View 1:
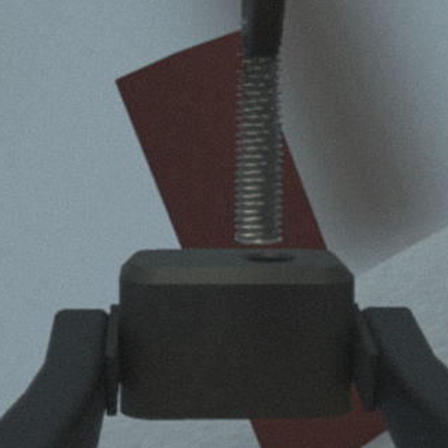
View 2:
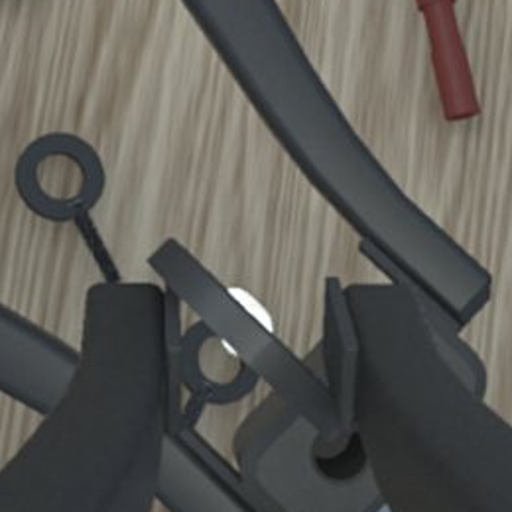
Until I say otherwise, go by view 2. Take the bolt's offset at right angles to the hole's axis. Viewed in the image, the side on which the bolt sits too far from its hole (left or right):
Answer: Left
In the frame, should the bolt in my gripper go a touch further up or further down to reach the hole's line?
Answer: down
